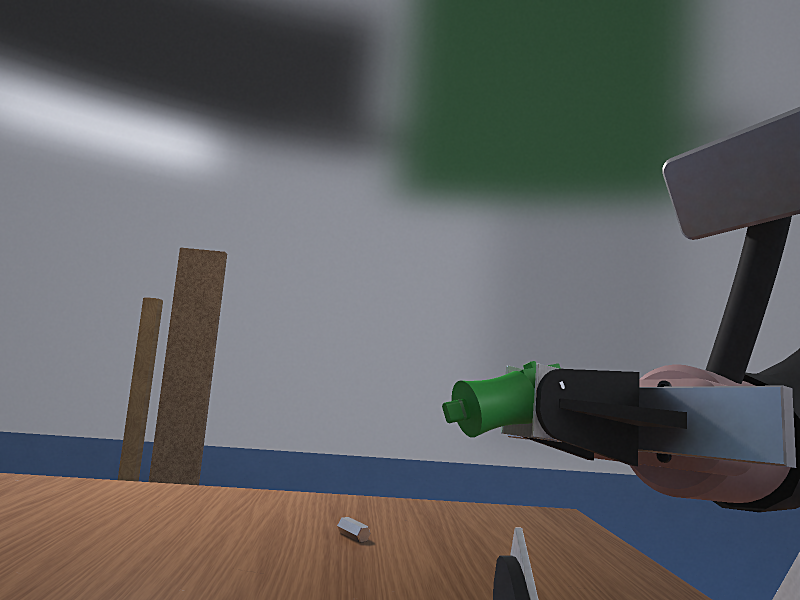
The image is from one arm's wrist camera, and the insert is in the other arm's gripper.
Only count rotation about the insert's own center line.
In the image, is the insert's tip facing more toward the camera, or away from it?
Toward
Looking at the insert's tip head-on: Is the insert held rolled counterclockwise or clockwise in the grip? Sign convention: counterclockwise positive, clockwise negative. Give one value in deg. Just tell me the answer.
+16
